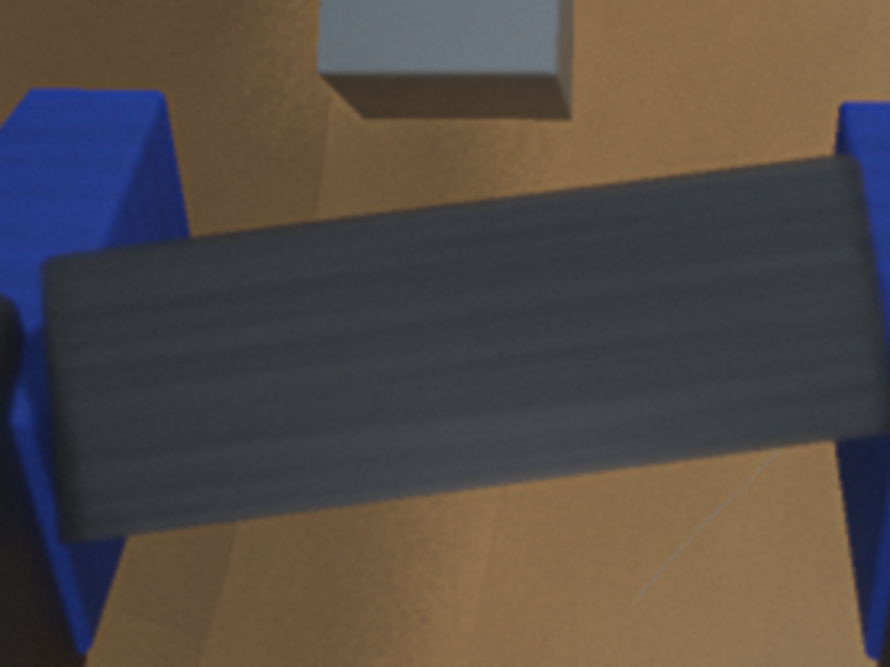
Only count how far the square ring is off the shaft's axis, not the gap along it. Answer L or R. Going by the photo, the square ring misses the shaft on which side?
R
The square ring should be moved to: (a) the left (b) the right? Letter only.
a
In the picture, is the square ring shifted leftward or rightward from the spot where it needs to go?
It's shifted rightward.
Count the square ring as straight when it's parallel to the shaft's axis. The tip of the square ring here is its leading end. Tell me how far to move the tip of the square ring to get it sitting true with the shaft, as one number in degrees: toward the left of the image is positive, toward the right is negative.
-8°
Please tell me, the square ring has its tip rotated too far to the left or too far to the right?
Too far to the left.
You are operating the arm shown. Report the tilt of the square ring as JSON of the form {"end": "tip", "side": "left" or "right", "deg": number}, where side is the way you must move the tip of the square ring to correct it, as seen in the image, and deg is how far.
{"end": "tip", "side": "right", "deg": 8}
